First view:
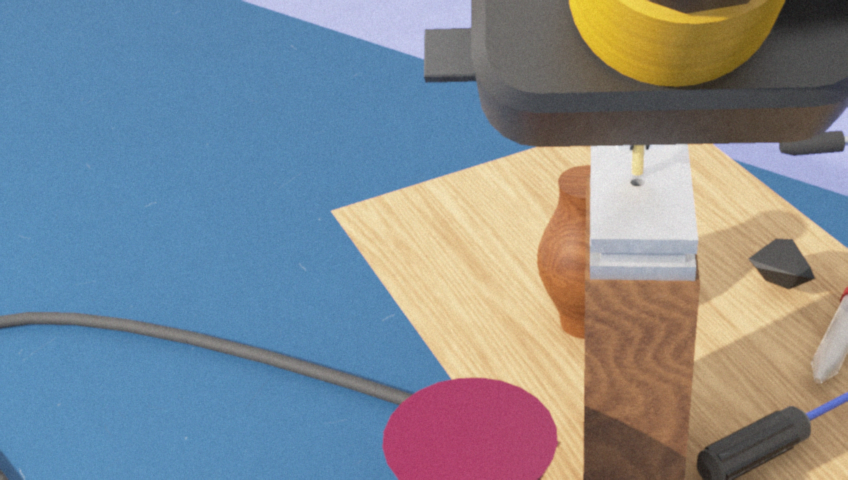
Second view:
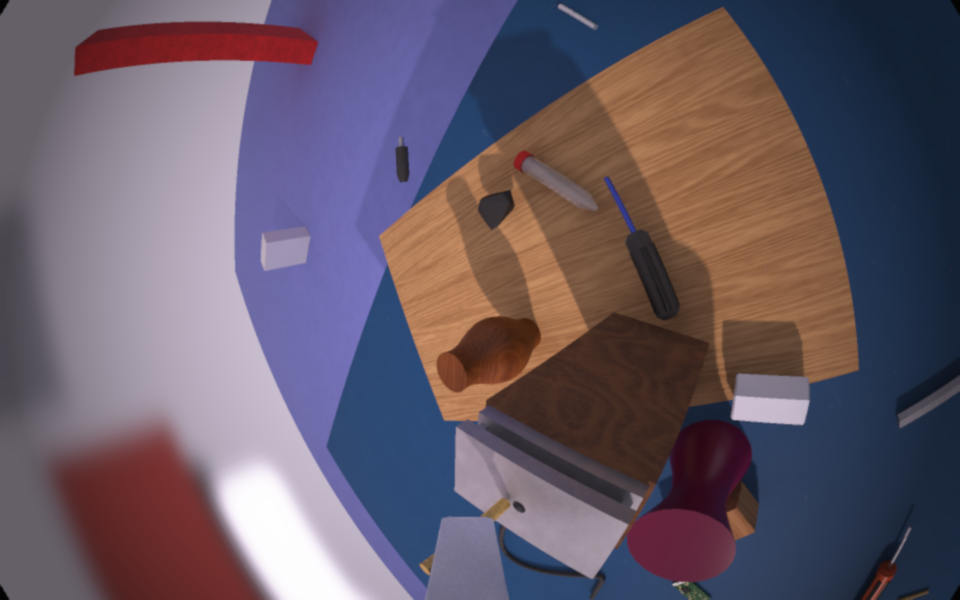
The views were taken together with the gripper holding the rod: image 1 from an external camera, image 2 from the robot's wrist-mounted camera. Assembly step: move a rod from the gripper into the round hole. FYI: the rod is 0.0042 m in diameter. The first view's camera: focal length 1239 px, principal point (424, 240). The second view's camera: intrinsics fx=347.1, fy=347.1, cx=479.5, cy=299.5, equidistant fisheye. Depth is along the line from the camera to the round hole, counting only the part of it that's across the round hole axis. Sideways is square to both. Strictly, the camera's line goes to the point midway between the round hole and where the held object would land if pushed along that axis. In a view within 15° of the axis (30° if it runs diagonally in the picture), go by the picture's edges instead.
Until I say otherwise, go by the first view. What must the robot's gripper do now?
Move the rod 4 mm nearer to the camera. Then push it straight in.
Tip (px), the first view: (637, 172)
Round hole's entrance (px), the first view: (637, 182)
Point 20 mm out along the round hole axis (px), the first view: (639, 133)
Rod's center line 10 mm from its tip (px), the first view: (638, 148)
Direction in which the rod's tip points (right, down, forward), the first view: [0.07, 0.80, 0.59]
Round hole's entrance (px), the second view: (518, 507)
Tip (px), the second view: (505, 502)
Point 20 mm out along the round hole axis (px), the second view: (477, 545)
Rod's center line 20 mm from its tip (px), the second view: (463, 539)
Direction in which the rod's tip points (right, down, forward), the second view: [0.66, -0.22, 0.72]
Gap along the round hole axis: 1 mm
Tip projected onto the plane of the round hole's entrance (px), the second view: (508, 500)
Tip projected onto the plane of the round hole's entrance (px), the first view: (637, 175)
